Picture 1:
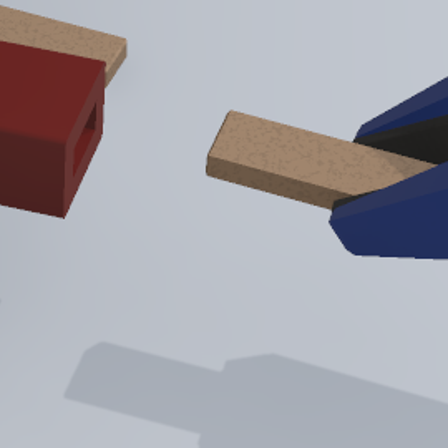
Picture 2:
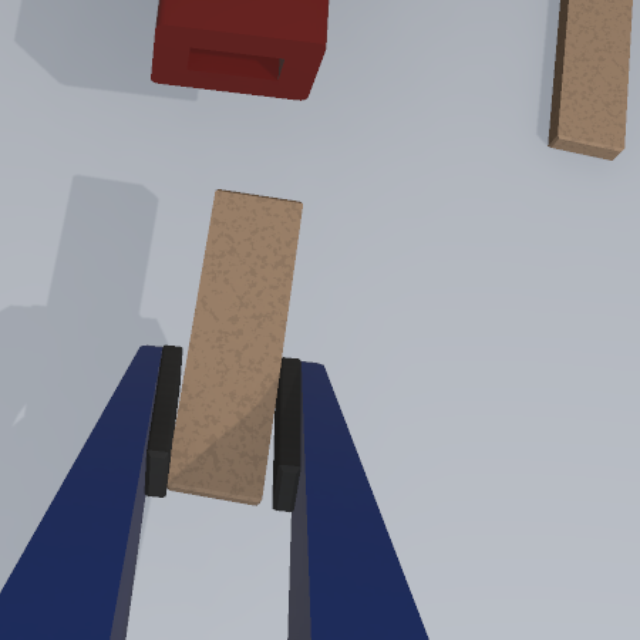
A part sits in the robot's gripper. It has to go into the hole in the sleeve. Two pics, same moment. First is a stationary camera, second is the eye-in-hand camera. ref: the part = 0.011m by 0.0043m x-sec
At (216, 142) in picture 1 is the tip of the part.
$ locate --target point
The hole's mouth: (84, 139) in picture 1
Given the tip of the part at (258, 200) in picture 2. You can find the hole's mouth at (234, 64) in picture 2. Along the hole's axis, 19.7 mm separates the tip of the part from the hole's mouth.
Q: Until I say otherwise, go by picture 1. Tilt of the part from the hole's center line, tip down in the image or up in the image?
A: Up
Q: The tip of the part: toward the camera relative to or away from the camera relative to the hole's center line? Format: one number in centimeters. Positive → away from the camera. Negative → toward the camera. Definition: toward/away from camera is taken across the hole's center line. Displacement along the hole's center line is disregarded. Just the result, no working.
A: 0.3
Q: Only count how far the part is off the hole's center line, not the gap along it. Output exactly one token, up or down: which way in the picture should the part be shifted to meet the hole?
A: down
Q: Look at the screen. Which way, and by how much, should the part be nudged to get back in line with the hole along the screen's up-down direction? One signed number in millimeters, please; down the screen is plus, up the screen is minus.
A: +4 mm
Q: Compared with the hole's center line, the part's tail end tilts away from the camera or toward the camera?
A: Toward
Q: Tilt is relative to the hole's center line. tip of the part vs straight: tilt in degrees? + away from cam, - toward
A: +1.8°
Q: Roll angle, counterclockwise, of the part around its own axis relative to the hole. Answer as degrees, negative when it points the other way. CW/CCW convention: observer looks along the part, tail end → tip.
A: 4.3
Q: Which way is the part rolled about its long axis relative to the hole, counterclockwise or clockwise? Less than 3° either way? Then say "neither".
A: Counterclockwise
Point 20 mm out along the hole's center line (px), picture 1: (211, 165)
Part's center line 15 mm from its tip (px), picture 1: (310, 167)
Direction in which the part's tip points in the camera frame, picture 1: [-0.94, -0.26, 0.23]
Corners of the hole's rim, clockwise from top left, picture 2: (190, 47), (284, 59), (278, 80), (186, 69)
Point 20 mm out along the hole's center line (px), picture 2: (222, 201)
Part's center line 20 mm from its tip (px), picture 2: (234, 353)
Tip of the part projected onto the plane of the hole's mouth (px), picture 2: (269, 64)
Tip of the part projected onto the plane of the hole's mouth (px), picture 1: (93, 117)
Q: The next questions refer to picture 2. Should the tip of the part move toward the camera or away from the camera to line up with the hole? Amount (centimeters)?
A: 0.1 cm away
